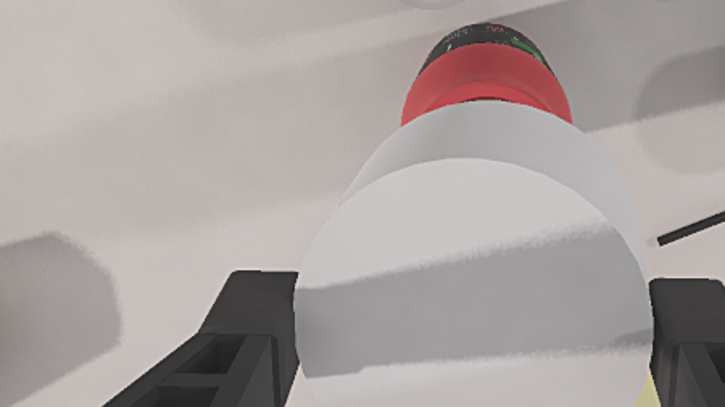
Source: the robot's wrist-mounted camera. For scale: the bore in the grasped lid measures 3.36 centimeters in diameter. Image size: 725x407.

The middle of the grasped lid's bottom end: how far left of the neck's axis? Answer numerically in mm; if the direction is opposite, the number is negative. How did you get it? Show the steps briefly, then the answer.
Leading end at [490, 244], neck at [487, 161]
Gap along the axis ≈ 79.4 mm
Pushed straight on, it lands at [487, 138]
Its miss has a component of 0.3 px right
Scale that way ≈ 4.96 px/mm
Offset = 0.3 / 4.96 = 0.1 mm
So: -0.1
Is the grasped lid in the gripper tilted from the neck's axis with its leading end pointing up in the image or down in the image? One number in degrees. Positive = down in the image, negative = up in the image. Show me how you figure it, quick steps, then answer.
Leading end at [490, 244]
20 mm back along its center line: [475, 309]
If it were straight, that would be at [491, 294]
The difference has a component of 15.9 px down in the image
At about 8.69 px/mm, that's 15.9 / 8.69 = 1.8 mm
Its rear end leans asin(1.8 / 20) = 5° that way, so its leading end points up in the image
So: -5
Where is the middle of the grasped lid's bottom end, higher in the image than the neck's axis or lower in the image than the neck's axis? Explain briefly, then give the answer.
Leading end at [490, 244], neck at [487, 161]
Gap along the axis ≈ 79.4 mm
Pushed straight on, it lands at [487, 138]
Its miss has a component of 23.2 px up in the image
Scale that way ≈ 4.87 px/mm
Offset = 23.2 / 4.87 = 4.8 mm
So: Higher
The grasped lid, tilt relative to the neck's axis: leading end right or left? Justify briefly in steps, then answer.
Leading end at [490, 244]
20 mm back along its center line: [475, 309]
If it were straight, that would be at [491, 294]
The difference has a component of 16.4 px left
At about 9.13 px/mm, that's 16.4 / 9.13 = 1.8 mm
Its rear end leans asin(1.8 / 20) = 5° that way, so its leading end points right
So: Right
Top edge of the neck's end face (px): [487, 85]
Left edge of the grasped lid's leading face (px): [344, 239]
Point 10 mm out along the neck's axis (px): [487, 171]
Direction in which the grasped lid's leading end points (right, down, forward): [0.09, -0.30, 0.95]
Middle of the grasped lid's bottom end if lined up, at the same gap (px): [490, 280]
